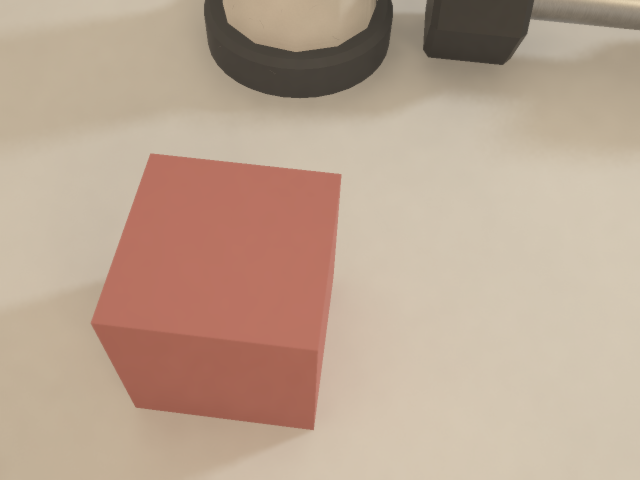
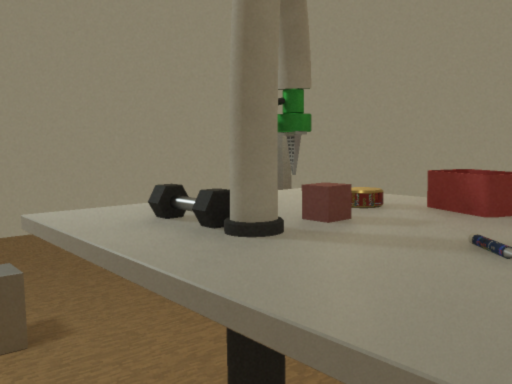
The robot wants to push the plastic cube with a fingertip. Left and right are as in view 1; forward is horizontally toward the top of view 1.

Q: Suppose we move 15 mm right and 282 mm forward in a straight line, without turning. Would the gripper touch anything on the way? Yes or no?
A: No
